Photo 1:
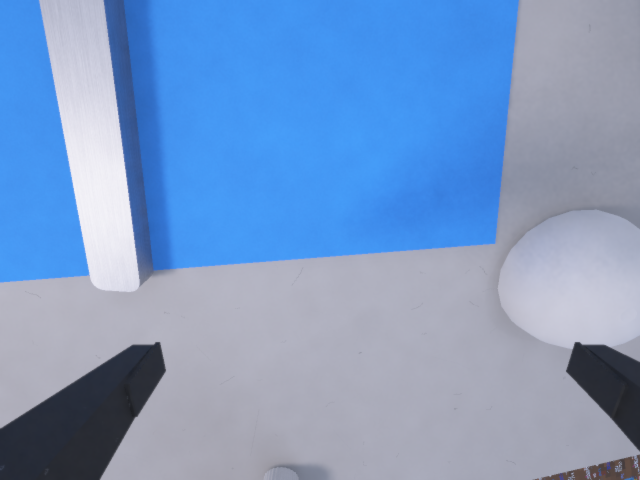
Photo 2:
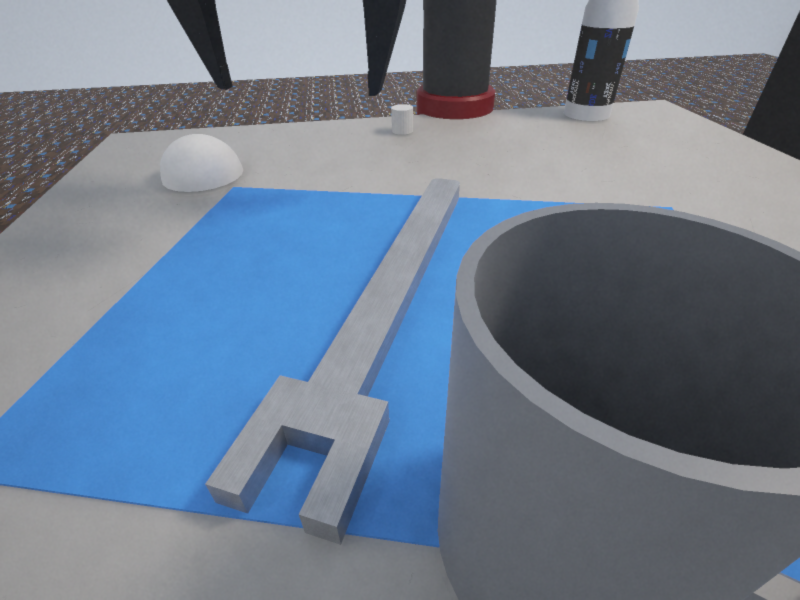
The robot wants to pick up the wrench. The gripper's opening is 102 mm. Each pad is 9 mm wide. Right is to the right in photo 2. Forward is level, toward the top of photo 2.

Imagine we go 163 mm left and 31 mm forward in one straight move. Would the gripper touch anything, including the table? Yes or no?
No
